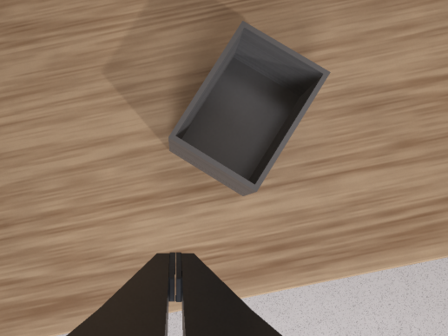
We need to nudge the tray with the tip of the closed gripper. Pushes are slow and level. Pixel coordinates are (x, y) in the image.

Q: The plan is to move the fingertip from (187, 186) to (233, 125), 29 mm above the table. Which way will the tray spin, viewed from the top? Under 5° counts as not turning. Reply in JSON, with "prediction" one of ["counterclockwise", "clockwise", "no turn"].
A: {"prediction": "no turn"}

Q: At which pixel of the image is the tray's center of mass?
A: (241, 117)

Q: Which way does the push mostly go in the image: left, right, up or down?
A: up
